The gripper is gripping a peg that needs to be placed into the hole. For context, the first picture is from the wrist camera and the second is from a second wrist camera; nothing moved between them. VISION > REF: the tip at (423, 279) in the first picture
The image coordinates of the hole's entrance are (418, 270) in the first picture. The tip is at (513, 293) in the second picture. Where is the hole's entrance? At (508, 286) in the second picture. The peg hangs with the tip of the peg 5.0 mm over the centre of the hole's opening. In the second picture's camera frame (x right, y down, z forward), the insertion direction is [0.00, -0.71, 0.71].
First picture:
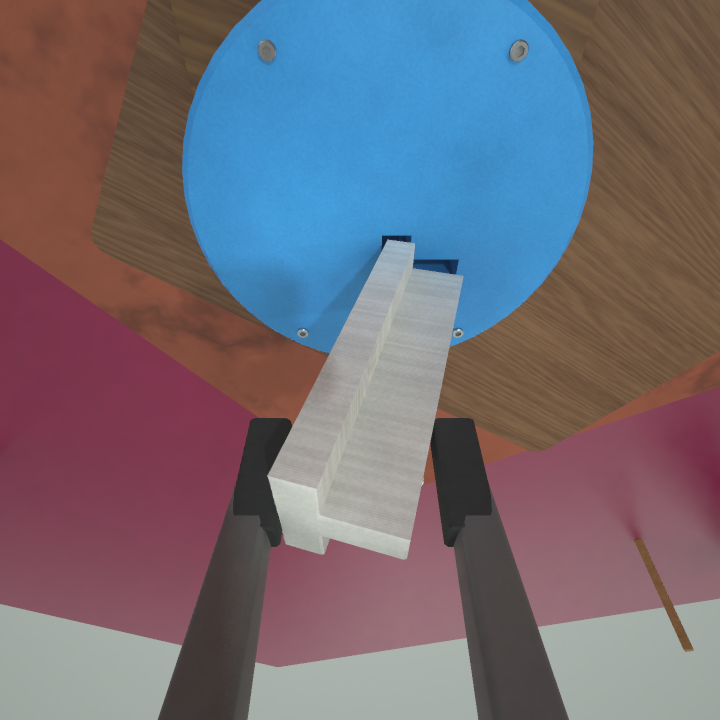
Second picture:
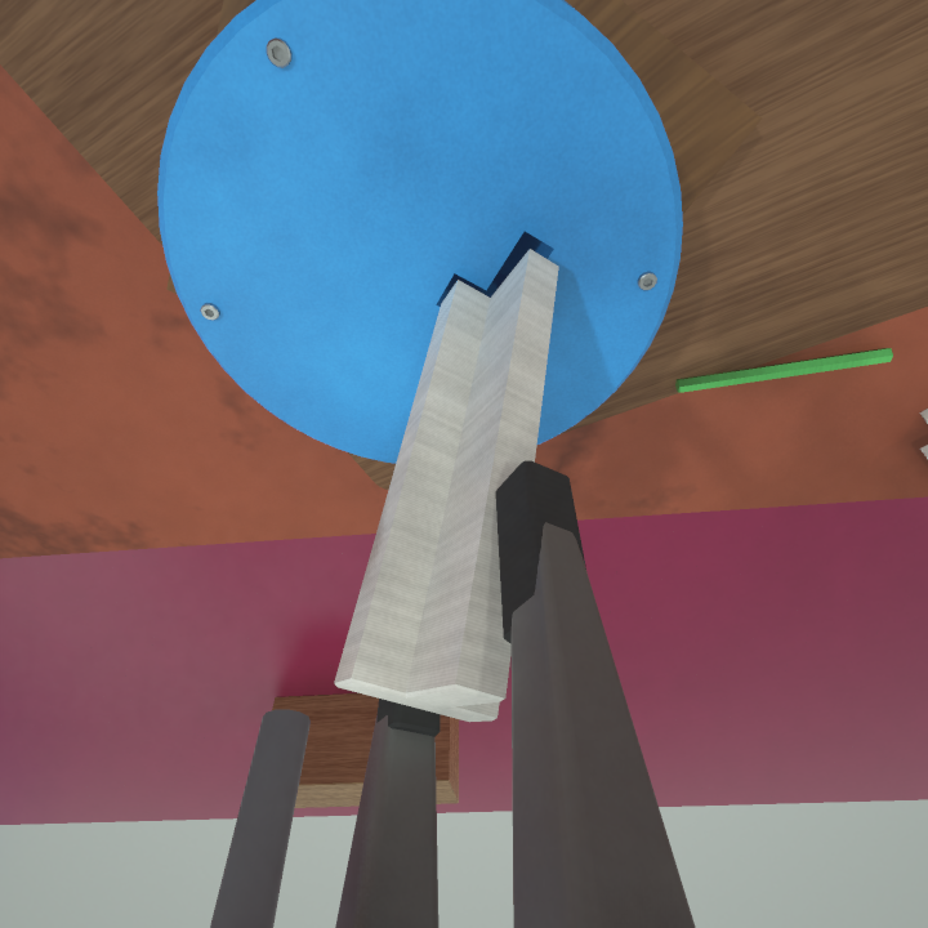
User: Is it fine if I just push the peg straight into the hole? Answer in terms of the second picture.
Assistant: No. Tilt the peg's back end 12° to the right and 11° toward the viewer, pivoting on its tip. Move the peg 0.8 mm to the left and 0.6 mm away from the viewer. Then guide it straight in.
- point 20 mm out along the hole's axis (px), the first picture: (425, 307)
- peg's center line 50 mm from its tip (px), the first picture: (388, 385)
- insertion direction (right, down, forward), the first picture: [0.00, -0.71, 0.71]
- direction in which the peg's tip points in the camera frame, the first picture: [0.28, -0.65, 0.71]
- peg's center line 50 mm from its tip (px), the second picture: (478, 479)
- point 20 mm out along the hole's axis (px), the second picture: (513, 331)
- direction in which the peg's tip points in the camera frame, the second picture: [0.17, -0.83, 0.52]
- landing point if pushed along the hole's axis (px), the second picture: (511, 283)
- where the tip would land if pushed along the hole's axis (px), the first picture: (421, 270)
